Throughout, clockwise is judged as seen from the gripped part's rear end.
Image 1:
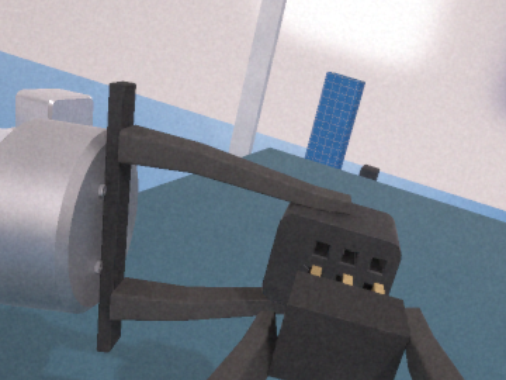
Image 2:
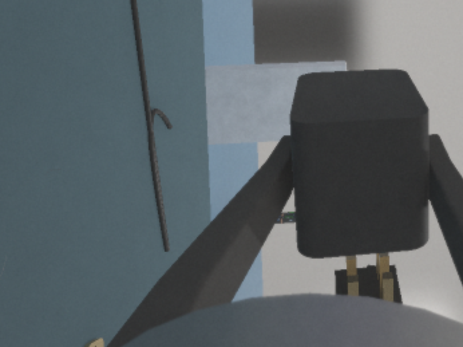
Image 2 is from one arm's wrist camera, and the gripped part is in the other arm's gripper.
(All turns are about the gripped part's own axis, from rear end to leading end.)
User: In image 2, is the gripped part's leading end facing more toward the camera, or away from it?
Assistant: toward
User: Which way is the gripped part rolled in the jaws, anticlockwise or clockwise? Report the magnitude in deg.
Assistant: 18° clockwise
